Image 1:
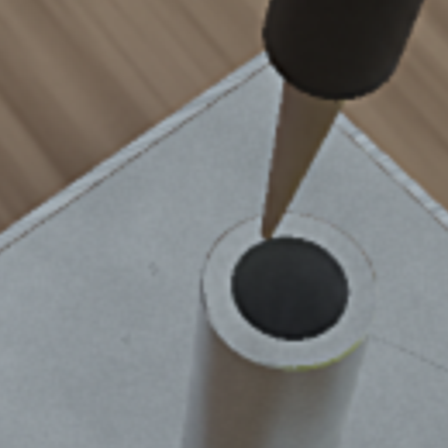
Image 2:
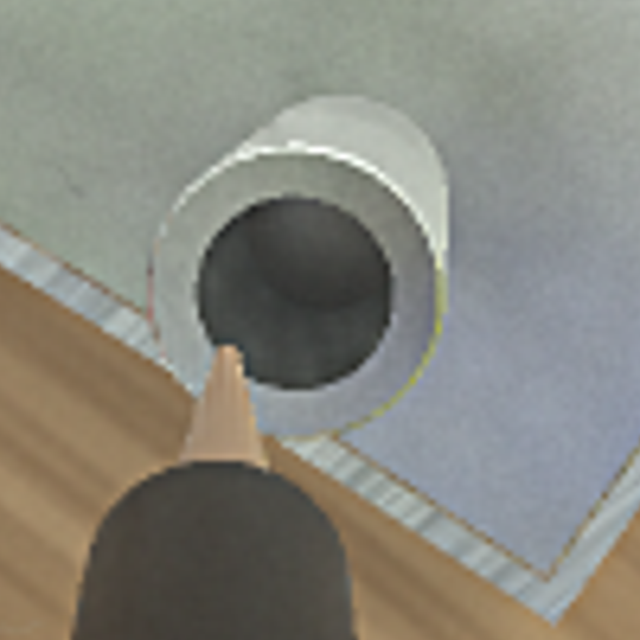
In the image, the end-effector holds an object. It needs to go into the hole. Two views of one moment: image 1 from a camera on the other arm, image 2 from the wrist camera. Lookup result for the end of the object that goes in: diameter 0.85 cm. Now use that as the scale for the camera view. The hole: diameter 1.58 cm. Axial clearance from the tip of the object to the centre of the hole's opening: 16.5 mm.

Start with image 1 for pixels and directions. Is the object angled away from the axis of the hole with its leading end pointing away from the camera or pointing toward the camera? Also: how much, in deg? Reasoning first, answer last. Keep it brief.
If it were straight, the object would be seen about 31° from end-on
It's seen about 25° from end-on
Its rear end leans 31 - 25 = 6° toward the camera, so its leading end points away from the camera
Answer: Away, 6°
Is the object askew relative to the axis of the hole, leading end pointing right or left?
Left
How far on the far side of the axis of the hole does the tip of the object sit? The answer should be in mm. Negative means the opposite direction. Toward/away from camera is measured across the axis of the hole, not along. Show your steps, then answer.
Leading end at (266, 233), hole at (289, 287)
Gap along the axis ≈ 16.5 mm
Pushed straight in, it lands at (256, 295)
Its miss has a component of 14.5 px toward the camera
Scale that way ≈ 6.6 px/mm
Offset = 14.5 / 6.6 = 2.2 mm
Answer: -2.2
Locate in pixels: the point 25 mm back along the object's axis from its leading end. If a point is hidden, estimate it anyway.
(295, 147)
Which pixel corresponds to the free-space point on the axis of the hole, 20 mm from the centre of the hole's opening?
(304, 211)
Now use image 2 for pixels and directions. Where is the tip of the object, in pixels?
(227, 355)
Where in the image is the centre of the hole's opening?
(294, 293)
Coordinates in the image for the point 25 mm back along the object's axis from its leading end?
(223, 451)
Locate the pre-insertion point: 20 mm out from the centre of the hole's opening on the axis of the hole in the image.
(277, 328)
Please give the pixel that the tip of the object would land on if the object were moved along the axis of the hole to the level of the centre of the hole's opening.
(245, 325)
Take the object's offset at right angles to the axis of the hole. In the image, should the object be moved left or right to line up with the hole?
Right
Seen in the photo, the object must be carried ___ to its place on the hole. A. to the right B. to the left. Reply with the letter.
A
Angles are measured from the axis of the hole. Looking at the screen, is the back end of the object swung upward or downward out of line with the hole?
downward
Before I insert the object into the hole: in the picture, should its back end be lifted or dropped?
Lifted
